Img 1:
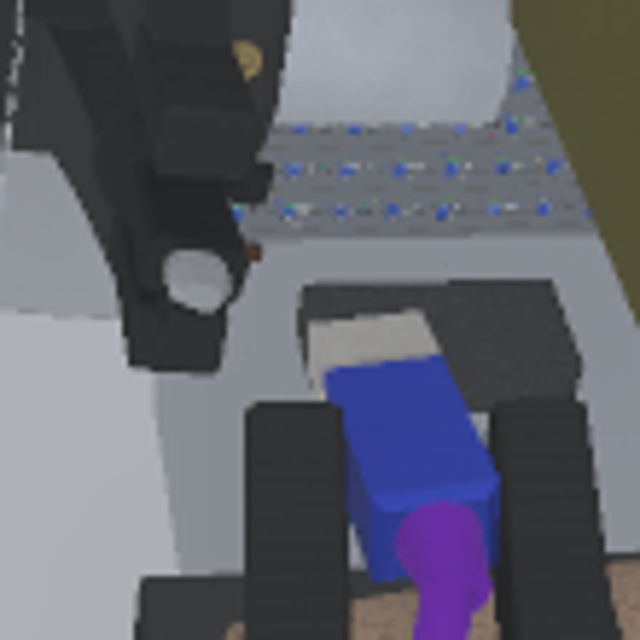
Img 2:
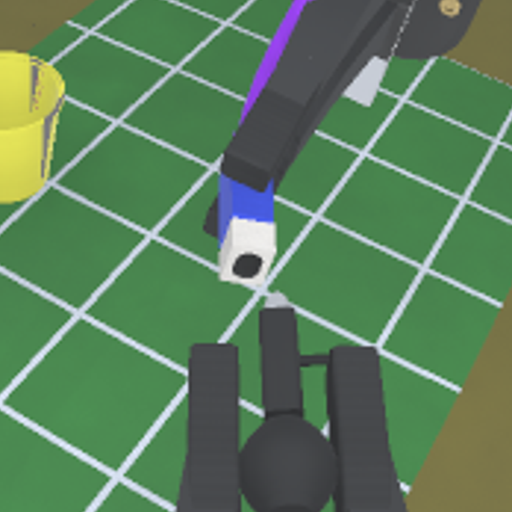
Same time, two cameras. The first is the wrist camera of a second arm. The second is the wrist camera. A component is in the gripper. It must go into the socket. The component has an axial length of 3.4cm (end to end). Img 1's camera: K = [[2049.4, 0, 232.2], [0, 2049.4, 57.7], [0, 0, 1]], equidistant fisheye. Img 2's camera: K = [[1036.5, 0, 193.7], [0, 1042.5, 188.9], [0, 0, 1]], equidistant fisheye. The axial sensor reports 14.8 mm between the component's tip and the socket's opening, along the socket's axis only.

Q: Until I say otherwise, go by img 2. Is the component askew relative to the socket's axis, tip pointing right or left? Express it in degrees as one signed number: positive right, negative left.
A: -1
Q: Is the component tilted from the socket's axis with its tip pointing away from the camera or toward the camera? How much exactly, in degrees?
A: 0 degrees
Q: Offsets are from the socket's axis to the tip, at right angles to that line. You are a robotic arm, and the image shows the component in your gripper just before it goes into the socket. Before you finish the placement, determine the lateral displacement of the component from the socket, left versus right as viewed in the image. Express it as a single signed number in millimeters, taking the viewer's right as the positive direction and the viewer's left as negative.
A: +4 mm
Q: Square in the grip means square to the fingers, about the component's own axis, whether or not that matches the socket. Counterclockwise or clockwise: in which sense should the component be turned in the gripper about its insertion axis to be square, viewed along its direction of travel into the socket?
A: Clockwise
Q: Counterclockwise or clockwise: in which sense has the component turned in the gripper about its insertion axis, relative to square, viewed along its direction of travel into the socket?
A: Counterclockwise
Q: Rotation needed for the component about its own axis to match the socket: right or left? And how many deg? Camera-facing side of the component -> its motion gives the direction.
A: right, 20 degrees
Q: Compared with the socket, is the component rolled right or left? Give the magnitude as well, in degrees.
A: left, 20 degrees
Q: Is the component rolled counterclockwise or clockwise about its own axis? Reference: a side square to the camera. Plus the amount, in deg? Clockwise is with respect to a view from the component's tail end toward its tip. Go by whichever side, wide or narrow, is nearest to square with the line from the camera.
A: Unclear from this view: somewhere between 15 degrees clockwise and 16 degrees counterclockwise. A closer look or another angle would help.
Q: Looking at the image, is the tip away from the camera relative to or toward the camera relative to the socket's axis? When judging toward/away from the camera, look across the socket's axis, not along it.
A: toward
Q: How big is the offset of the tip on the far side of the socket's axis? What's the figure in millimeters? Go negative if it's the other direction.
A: -10
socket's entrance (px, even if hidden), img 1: (365, 358)
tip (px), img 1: (202, 297)
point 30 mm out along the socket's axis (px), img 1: (298, 192)
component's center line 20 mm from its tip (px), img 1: (174, 197)
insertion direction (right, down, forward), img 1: [0.13, 0.35, -0.93]
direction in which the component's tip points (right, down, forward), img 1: [0.14, 0.34, -0.93]
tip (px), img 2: (276, 299)
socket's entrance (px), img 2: (247, 266)
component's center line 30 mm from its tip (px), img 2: (288, 489)
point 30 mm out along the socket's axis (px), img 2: (251, 430)
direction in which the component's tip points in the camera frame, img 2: [0.00, -0.70, 0.72]
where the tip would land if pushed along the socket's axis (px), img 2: (272, 222)
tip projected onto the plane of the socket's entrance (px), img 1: (227, 389)
